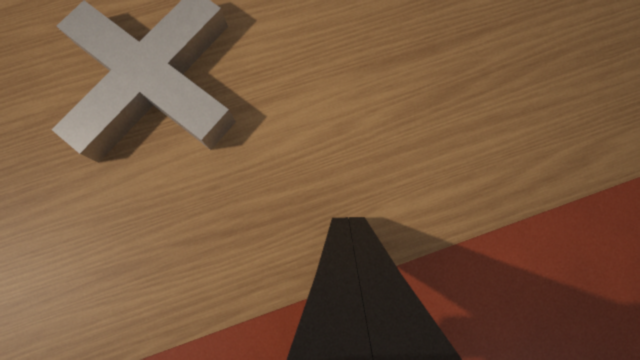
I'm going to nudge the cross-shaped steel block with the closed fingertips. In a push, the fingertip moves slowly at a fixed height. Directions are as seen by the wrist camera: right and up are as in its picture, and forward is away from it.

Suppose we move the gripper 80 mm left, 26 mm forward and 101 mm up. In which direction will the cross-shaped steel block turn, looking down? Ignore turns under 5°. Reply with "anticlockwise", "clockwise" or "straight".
anticlockwise

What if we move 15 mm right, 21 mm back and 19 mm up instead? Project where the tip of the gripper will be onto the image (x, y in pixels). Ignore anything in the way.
(393, 178)
